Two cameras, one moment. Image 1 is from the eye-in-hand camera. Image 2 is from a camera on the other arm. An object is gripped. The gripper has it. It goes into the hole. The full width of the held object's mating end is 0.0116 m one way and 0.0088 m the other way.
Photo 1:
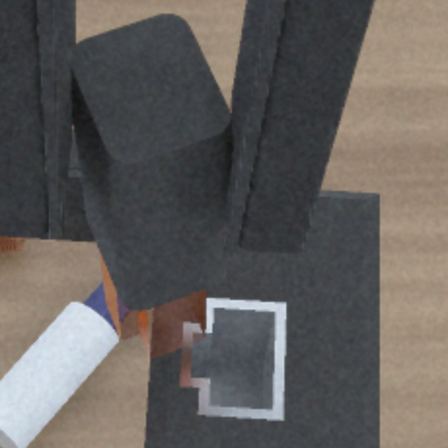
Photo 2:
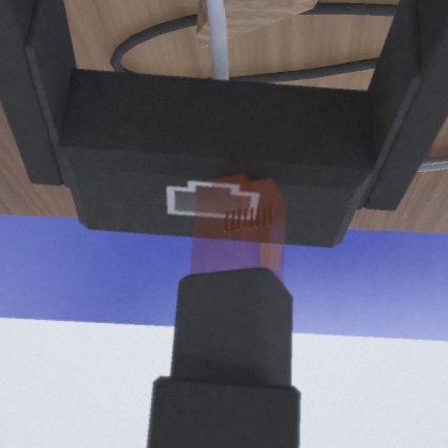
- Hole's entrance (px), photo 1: (242, 358)
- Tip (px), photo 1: (159, 306)
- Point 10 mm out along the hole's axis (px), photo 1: (250, 321)
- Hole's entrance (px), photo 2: (212, 203)
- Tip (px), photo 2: (241, 194)
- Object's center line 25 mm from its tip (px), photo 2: (232, 355)
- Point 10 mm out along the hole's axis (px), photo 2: (207, 260)
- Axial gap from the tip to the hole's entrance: 3.2 mm
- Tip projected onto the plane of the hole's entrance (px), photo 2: (242, 175)
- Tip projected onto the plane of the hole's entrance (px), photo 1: (158, 318)
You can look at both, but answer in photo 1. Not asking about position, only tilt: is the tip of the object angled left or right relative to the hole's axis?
Right
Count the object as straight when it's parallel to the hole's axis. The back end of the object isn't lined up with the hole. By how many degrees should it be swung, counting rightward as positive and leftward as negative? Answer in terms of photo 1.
+3°
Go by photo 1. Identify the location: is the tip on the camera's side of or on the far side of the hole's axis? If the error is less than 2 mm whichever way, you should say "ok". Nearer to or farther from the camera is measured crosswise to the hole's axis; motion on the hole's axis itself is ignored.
Far side
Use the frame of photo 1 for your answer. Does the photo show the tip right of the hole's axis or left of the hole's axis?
Left
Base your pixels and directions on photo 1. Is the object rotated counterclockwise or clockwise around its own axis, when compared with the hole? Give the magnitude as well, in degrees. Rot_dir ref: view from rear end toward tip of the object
Counterclockwise, 24°
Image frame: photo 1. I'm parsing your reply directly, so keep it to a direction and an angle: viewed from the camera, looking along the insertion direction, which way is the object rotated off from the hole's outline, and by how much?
counterclockwise 24°
